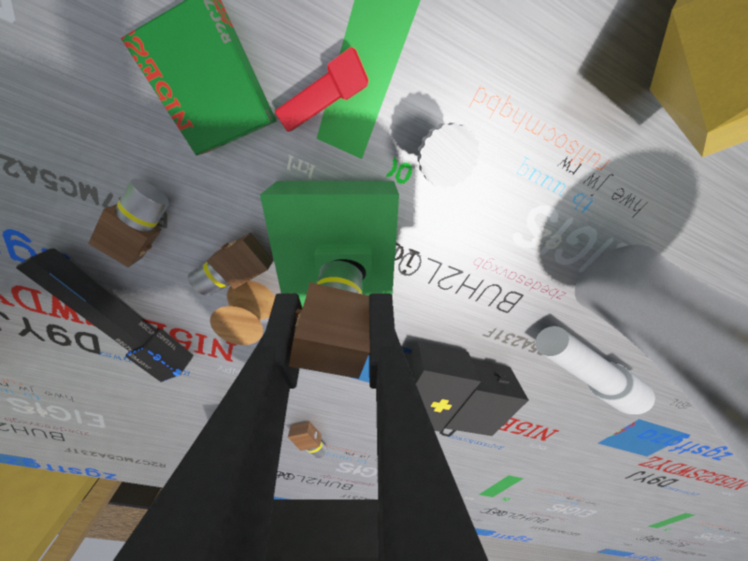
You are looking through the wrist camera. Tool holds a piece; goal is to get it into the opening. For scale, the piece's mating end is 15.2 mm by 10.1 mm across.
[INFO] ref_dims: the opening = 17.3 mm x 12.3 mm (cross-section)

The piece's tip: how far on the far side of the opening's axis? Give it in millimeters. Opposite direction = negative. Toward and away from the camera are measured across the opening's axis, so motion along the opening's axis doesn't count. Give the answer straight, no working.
-4

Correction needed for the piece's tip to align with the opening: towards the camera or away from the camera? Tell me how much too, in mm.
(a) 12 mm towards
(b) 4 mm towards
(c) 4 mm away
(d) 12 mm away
c

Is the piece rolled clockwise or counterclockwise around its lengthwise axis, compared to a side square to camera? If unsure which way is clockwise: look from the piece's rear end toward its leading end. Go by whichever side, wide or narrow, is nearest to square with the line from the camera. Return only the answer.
clockwise

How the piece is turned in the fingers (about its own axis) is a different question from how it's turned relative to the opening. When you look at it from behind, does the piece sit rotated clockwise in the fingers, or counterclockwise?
clockwise

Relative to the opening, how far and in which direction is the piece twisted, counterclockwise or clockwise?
It's twisted 16° clockwise.

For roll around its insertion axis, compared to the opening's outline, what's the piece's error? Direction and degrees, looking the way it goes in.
Clockwise 16°

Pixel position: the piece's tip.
(341, 273)

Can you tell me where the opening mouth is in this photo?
(344, 273)

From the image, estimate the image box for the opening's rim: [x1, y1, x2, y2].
[321, 259, 366, 286]

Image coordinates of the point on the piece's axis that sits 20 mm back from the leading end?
(336, 307)

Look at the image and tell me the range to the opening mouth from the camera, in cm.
10.6 cm

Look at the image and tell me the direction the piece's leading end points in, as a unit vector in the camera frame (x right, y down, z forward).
[0.00, -0.55, 0.83]

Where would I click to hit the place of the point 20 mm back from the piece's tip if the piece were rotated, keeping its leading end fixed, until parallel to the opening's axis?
(336, 307)

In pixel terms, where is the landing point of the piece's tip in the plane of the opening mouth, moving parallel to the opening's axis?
(343, 263)
